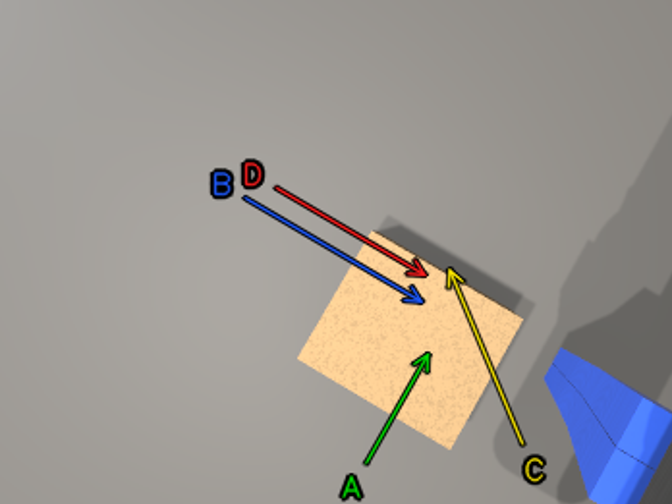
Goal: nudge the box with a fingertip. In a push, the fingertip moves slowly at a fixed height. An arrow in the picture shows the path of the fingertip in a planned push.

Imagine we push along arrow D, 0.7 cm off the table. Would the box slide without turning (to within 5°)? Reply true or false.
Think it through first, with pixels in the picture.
The push goes from (276, 187) to (424, 274).
In the picture, it goes mostly right.
The center of mass is at (410, 331).
The push's line passes above the center of mass.
Pushing right, above the center of mass, turns it clockwise.
Answer: false
